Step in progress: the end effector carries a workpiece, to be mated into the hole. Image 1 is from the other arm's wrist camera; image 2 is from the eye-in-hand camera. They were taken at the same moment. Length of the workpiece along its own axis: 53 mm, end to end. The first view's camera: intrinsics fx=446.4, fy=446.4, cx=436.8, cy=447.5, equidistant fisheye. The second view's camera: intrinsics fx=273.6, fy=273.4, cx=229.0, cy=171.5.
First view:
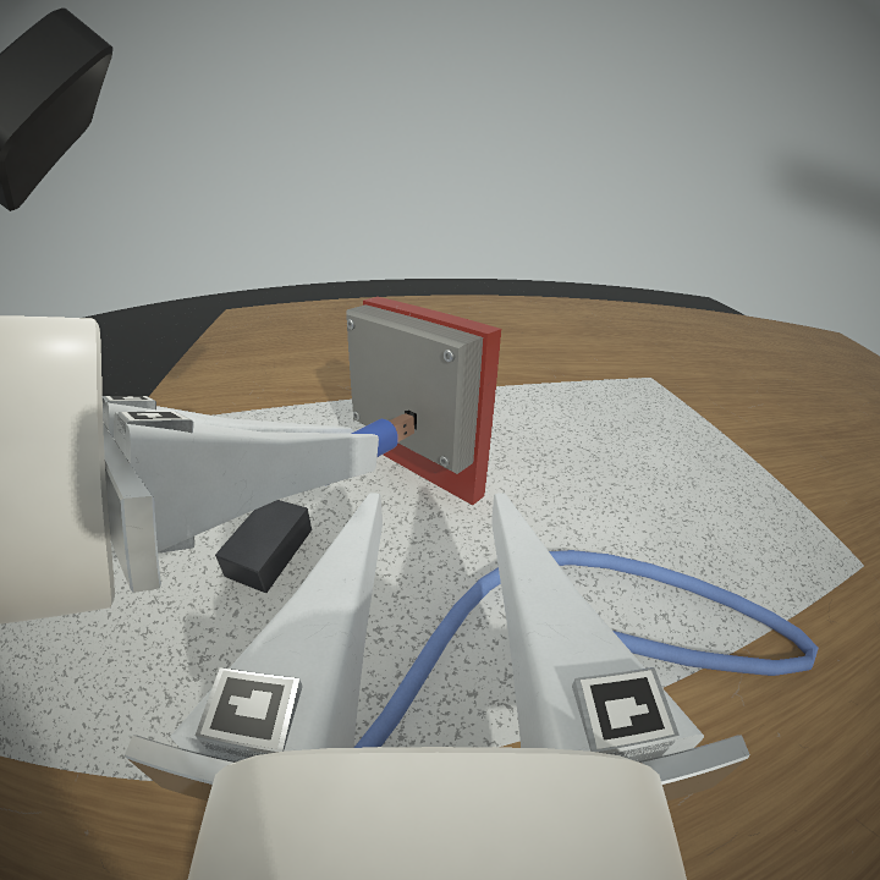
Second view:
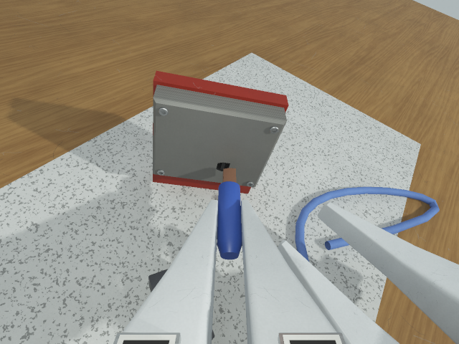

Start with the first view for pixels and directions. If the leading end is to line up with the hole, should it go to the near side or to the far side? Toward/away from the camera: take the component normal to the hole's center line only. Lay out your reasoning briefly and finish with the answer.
The first view: leading end at (408, 422), hole at (410, 419)
The second view: leading end at (229, 172), hole at (222, 166)
Let g be the gap along the axis, d the offset away from the first view's camera, and s the offset downward in the first view
s ≈ 0.8 mm
In the first view it looks 1.5 mm out along the axis: 0.78 g + 0.62 d = 1.5
In the second view it looks 3.8 mm across the axis (right is positive): -0.88 d + 0.48 s = 3.8
Solving: g = 5.0 mm, d = -3.9 mm
So: far side

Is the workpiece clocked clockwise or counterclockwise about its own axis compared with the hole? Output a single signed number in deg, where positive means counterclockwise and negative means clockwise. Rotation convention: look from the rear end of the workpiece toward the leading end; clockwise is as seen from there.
5

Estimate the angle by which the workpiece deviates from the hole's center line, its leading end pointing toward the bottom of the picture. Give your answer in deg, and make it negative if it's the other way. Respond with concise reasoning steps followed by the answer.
Leading end at (408, 422)
10 mm back along its center line: (391, 431)
If it were straight, that would be at (391, 431)
The difference has a component of 0.0 px toward the bottom of the picture
At about 2.4 px/mm, that's 0.0 / 2.4 = 0.0 mm
Its rear end leans asin(0.0 / 10) = 0° that way
So: 0

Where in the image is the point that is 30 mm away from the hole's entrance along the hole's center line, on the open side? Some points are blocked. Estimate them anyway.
(359, 446)

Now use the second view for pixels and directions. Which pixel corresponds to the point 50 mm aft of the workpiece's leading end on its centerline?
(229, 249)

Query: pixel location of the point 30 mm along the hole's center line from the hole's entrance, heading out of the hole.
(222, 207)

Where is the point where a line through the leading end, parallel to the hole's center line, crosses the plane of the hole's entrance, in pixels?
(229, 165)

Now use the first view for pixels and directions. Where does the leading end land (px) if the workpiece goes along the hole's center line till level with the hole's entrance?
(416, 418)

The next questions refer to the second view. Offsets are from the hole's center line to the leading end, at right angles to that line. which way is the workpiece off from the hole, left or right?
right

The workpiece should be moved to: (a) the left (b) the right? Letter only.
a
